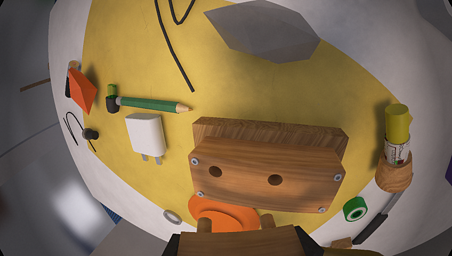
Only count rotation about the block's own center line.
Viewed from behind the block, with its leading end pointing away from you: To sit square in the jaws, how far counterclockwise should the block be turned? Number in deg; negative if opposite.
0
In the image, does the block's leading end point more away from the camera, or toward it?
away
